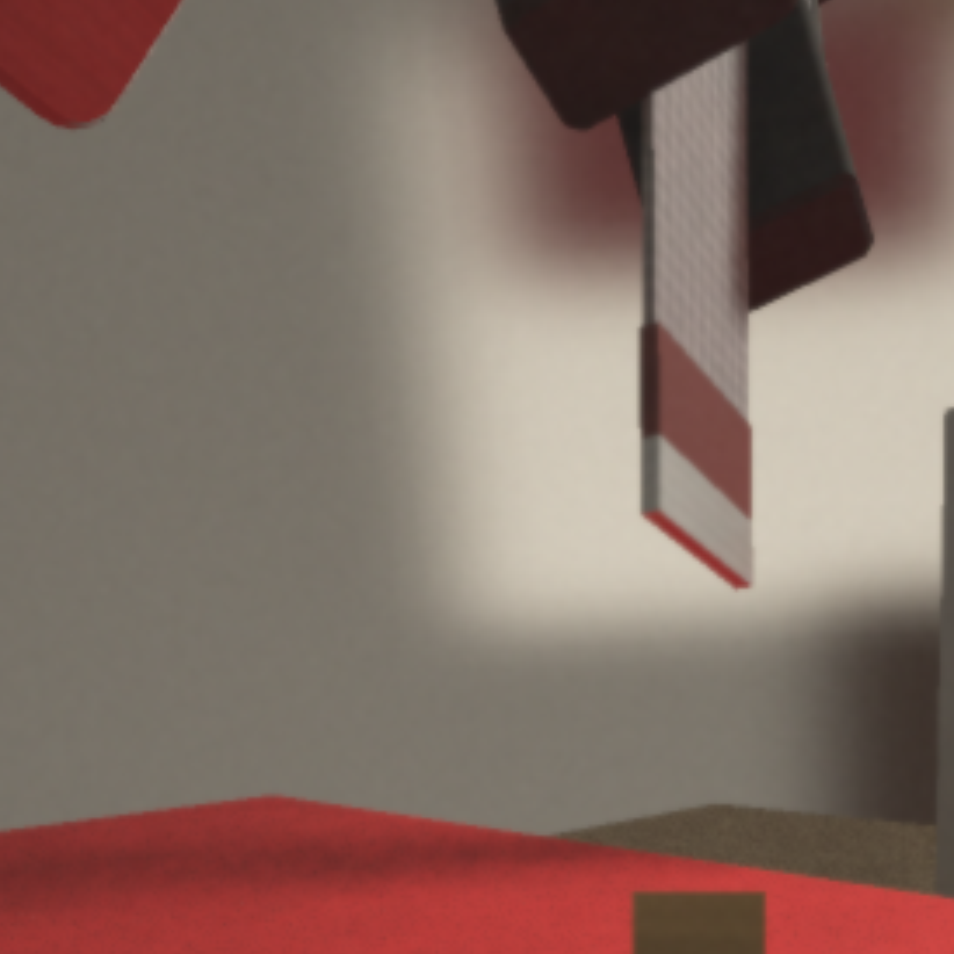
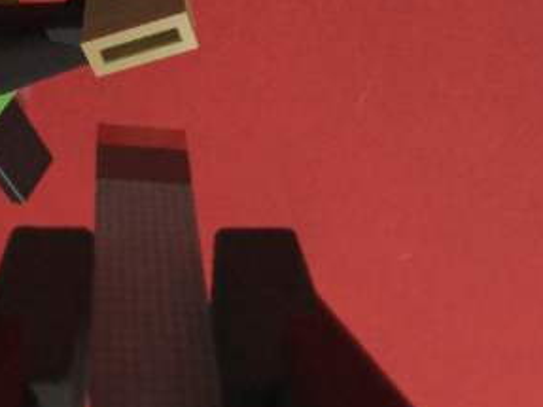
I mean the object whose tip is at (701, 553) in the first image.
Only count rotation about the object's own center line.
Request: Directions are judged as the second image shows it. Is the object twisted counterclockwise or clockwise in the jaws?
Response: Clockwise
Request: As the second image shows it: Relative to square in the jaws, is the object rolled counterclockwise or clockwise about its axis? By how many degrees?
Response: Clockwise, 8 degrees
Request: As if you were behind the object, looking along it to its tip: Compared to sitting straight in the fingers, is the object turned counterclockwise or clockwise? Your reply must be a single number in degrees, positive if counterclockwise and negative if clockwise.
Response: -8
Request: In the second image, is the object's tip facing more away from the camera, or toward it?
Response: Away
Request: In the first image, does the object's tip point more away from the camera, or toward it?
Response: Toward
